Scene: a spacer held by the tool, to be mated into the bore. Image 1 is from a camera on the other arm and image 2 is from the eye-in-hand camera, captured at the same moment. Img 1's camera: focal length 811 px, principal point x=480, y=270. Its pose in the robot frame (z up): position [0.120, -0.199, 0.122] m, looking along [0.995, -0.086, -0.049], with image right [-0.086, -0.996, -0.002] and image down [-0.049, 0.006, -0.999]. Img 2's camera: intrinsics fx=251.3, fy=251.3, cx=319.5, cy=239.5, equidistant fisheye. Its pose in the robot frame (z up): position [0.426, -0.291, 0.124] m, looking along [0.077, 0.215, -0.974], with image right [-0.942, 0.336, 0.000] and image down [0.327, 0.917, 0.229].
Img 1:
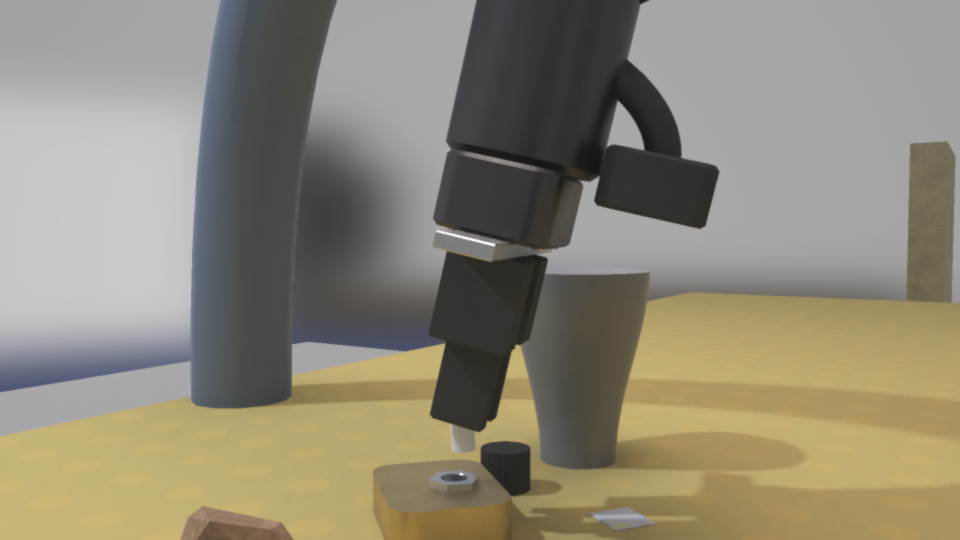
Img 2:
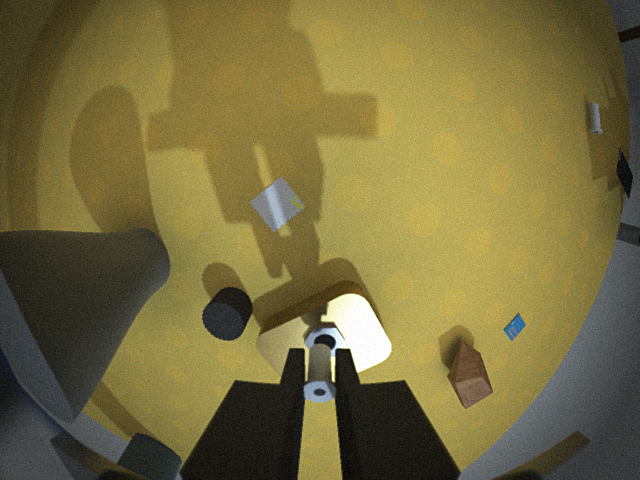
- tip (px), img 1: x=463, y=449
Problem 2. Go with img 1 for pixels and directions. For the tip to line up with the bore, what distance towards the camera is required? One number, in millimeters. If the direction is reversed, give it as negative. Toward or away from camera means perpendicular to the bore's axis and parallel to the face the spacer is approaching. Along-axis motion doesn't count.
+1.5
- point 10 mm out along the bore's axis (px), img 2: x=325, y=355
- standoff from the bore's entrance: 11.2 mm
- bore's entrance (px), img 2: x=324, y=343
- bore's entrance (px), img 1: x=454, y=477
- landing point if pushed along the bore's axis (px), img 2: x=319, y=337
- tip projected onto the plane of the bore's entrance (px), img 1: x=463, y=476
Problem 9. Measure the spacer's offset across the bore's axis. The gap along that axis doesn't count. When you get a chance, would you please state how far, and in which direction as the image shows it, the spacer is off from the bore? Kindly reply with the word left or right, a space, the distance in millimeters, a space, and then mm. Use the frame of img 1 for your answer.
right 3.9 mm
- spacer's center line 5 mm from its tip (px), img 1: x=463, y=437
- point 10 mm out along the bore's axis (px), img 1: x=454, y=453
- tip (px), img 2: x=319, y=351
